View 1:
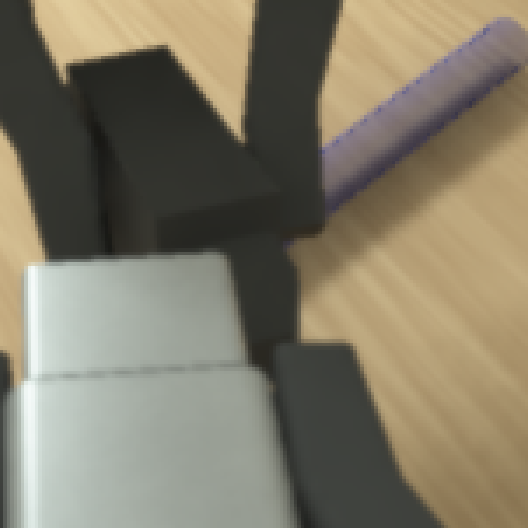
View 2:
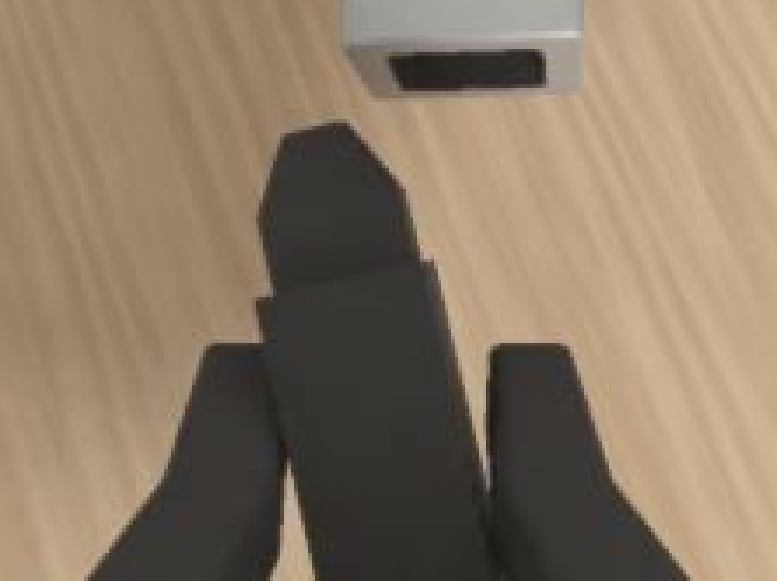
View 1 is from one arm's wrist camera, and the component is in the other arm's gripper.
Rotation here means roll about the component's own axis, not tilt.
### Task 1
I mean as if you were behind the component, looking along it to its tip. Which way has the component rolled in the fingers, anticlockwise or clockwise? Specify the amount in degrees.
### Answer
5° anticlockwise
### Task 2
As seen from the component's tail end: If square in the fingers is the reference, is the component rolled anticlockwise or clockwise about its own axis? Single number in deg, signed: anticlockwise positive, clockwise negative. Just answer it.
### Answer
+5
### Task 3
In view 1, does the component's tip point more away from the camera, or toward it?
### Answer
toward
